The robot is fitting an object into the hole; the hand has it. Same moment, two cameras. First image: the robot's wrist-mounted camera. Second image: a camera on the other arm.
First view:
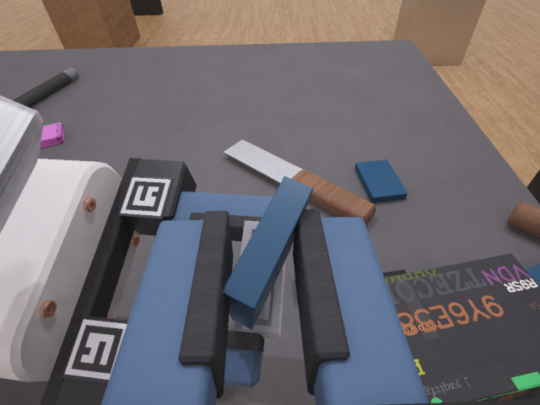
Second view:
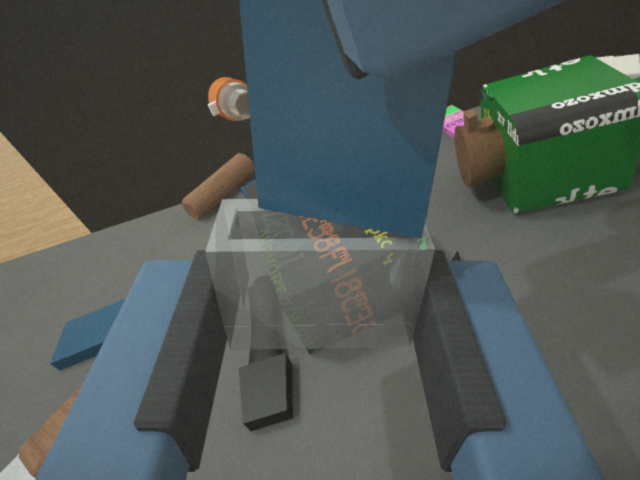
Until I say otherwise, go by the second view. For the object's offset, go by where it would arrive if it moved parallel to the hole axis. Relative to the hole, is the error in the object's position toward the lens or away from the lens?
Away from the lens
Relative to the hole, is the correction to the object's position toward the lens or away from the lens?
Toward the lens
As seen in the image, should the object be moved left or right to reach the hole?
Left
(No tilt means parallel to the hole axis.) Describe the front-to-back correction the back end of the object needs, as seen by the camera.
Leaning toward the camera
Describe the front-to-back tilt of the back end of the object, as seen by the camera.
Leaning away from the camera
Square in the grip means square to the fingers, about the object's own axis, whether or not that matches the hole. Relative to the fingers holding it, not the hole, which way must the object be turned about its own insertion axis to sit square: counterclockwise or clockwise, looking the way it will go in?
Counterclockwise
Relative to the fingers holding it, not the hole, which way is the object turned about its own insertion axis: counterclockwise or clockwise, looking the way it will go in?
Clockwise
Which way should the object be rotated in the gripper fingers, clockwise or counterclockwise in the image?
Counterclockwise
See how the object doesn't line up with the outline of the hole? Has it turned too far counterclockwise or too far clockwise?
clockwise
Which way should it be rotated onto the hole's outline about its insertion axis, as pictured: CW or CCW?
CCW
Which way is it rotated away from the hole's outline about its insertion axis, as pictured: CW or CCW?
CW
